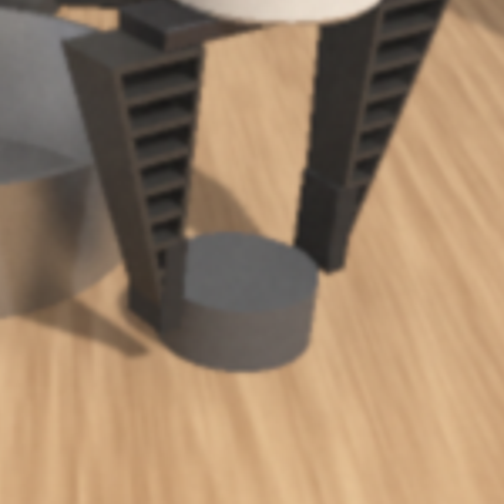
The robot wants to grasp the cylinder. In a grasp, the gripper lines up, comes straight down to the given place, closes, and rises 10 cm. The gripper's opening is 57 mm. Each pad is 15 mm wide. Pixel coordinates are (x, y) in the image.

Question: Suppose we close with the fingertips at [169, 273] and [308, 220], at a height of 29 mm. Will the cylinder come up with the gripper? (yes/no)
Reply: no
